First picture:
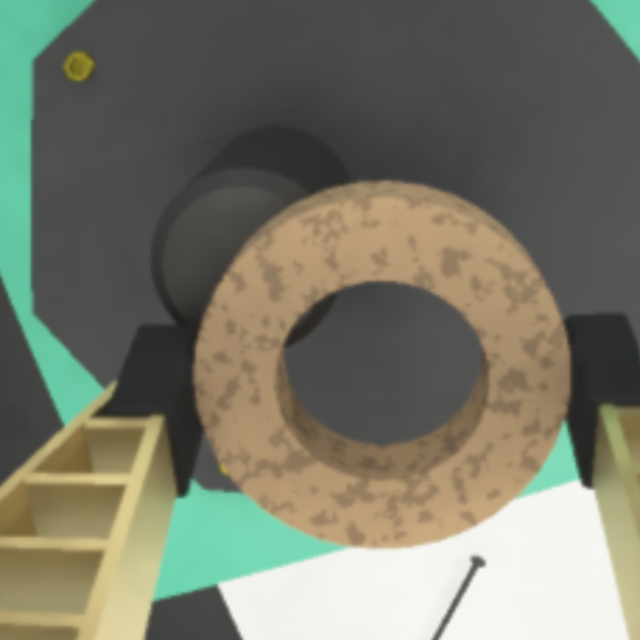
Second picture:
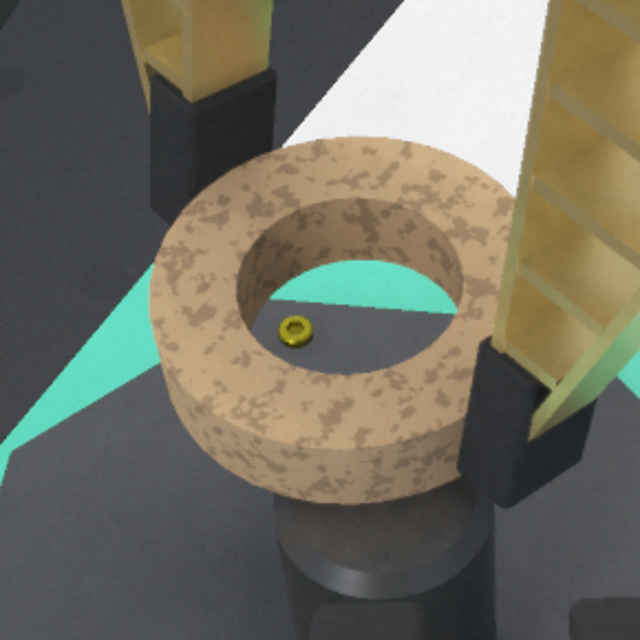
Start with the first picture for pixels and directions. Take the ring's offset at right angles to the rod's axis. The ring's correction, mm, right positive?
-19.3 mm
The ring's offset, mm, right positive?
19.3 mm
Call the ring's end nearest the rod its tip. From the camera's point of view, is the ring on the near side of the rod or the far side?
The far side.
